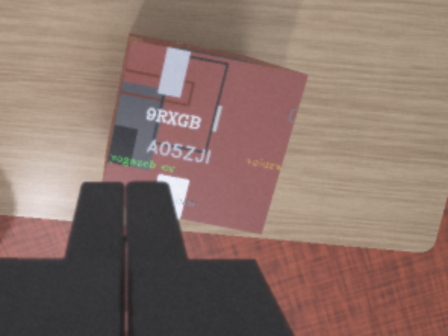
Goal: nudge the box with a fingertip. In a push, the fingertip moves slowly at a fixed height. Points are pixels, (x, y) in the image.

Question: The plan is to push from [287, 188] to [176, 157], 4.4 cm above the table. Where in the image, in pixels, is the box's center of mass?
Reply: [184, 117]

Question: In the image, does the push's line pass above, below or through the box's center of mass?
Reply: Below it

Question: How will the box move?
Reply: It slides, and turns clockwise by about 45° (seen from above).
